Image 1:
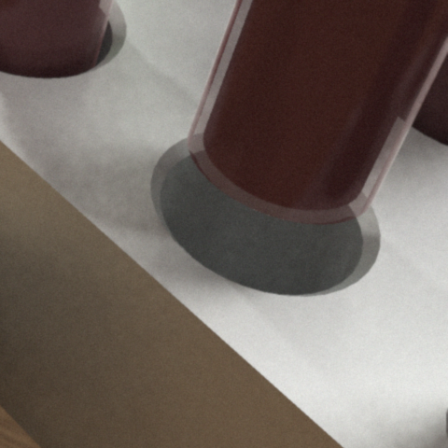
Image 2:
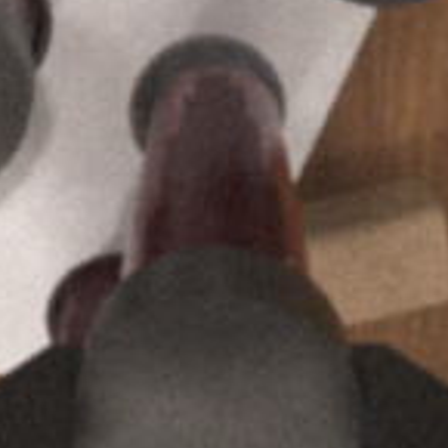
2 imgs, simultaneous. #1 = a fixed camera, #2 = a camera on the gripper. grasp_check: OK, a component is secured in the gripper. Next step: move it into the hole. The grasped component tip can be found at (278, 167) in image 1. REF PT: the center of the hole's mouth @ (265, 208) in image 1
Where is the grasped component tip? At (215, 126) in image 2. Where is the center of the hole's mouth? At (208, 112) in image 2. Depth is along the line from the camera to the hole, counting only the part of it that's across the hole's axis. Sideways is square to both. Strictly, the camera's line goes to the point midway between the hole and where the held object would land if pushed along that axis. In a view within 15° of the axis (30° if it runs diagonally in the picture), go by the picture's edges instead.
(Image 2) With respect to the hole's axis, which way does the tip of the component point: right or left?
right
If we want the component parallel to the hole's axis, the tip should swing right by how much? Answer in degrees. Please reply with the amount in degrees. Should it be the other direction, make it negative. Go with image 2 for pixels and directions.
-6
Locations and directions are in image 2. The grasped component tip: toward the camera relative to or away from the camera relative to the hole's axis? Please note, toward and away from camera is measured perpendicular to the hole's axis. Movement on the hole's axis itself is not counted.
away
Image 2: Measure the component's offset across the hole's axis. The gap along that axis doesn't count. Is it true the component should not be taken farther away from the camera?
Yes
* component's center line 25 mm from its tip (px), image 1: (341, 21)
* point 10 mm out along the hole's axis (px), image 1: (287, 160)
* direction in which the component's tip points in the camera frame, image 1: [-0.18, 0.74, 0.64]
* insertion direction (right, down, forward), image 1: [-0.15, 0.67, 0.72]
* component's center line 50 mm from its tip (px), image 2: (216, 215)
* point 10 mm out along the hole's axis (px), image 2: (213, 125)
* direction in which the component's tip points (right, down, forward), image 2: [-0.01, -0.40, 0.91]
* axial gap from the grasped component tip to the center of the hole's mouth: 8.8 mm
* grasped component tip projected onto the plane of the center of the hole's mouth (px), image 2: (211, 115)
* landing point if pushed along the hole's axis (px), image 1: (260, 209)
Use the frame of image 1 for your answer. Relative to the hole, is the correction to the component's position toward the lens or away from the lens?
Away from the lens
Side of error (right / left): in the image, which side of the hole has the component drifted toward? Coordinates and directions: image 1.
Left
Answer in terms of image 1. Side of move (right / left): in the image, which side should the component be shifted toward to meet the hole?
Right
